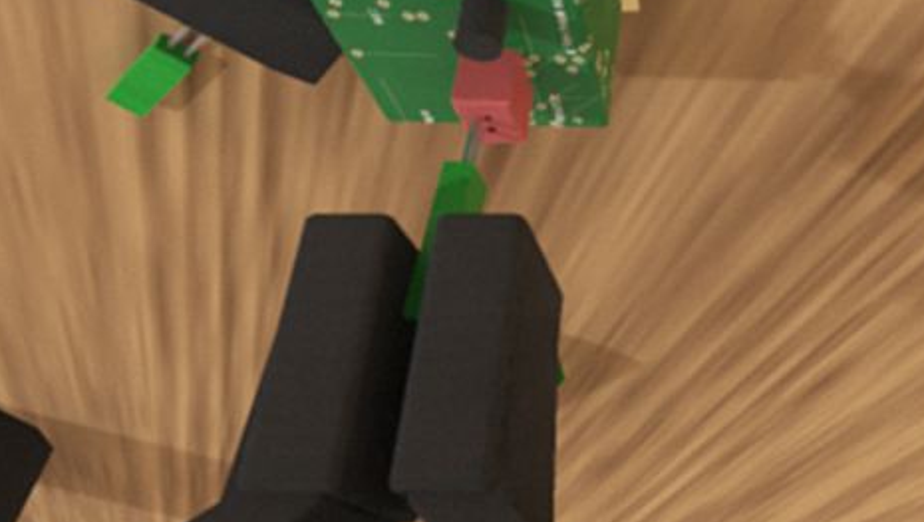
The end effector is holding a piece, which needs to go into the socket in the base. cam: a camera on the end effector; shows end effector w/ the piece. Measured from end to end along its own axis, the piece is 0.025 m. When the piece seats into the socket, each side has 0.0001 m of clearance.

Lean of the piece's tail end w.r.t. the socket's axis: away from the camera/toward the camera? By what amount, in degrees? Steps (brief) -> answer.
If it were straight, the piece would be seen about 60° from end-on
It's seen about 61° from end-on
Its tail end leans 61 - 60 = 1° away from the camera, so its leading end points toward the camera
Final answer: 1° away
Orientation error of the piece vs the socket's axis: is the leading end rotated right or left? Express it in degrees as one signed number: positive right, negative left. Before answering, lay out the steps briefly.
Leading end at (478, 124)
10 mm back along its center line: (460, 198)
If it were straight, that would be at (464, 198)
The difference has a component of 4.1 px left
At about 9.18 px/mm, that's 4.1 / 9.18 = 0.4 mm
Its tail end leans asin(0.4 / 10) = 2° that way, so its leading end points right
Final answer: 2
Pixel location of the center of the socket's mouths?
(489, 124)
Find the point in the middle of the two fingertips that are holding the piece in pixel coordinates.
(447, 257)
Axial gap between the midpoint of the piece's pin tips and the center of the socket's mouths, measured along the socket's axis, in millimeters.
0.2 mm
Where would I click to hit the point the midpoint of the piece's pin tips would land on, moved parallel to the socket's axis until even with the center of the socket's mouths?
(479, 122)
